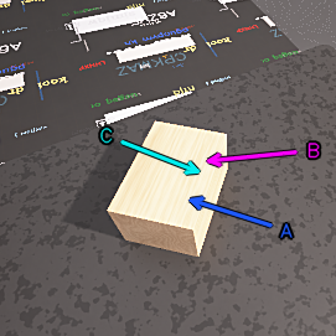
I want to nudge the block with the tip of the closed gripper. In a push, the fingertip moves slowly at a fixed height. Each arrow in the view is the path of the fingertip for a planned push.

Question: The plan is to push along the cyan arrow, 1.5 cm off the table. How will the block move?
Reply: It slides, and turns clockwise by about 50° (seen from above).
